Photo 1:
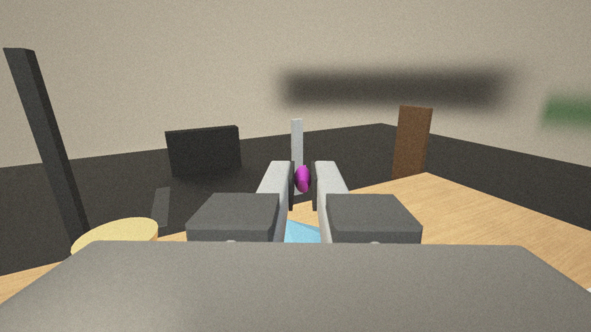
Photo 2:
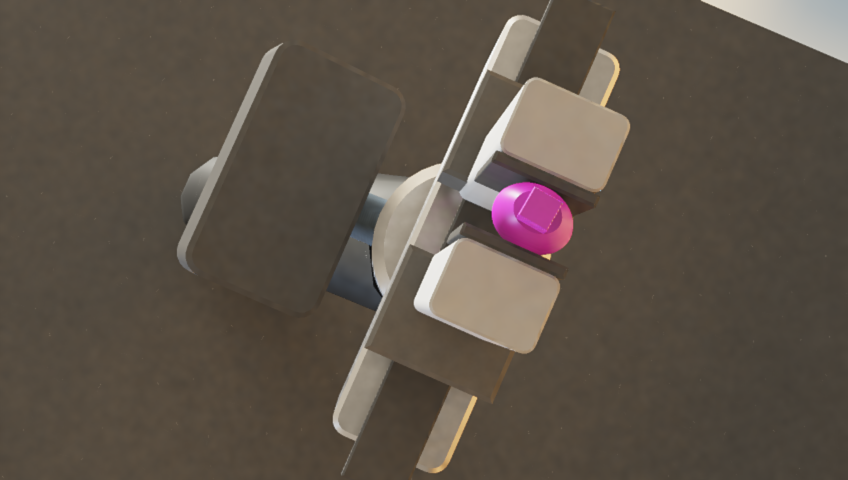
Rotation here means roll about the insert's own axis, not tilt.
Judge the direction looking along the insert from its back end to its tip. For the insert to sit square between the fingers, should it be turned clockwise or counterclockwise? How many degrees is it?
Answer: 6° clockwise
